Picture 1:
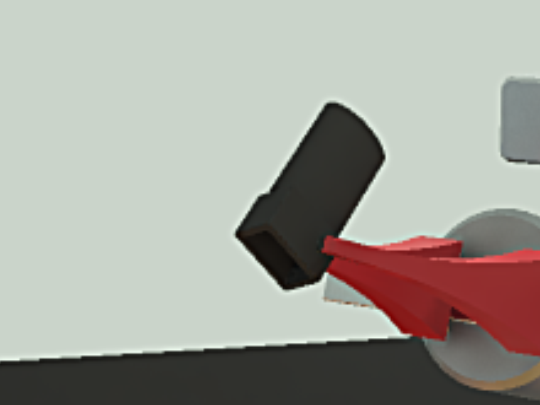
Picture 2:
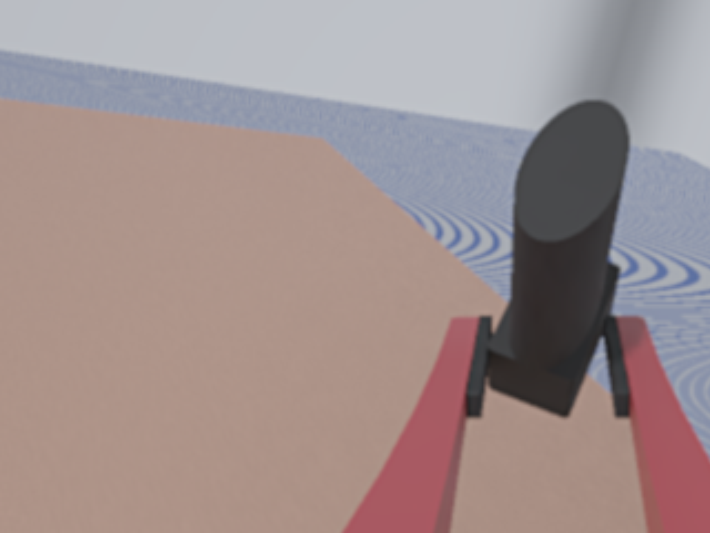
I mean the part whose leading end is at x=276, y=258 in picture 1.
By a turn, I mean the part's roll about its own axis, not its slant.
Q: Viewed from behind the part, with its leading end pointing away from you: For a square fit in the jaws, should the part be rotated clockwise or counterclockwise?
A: counterclockwise
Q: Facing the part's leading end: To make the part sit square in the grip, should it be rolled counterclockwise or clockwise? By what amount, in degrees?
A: 22° clockwise
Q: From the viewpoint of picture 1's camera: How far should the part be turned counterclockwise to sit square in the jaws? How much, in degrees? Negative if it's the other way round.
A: -22
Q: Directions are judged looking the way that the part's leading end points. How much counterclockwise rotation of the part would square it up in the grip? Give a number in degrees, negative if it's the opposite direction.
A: 22
